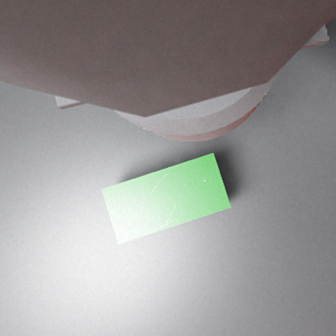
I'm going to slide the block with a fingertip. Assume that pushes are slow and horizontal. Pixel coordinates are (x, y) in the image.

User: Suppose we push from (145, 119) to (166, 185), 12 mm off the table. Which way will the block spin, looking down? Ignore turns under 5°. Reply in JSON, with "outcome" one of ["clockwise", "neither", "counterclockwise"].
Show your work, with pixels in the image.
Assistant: In the image, it goes mostly down.
The center of mass is at (169, 195).
The push's line passes through the center of mass.
Pushing down, through the center of mass, slides it with almost no turn.
Answer: {"outcome": "neither"}
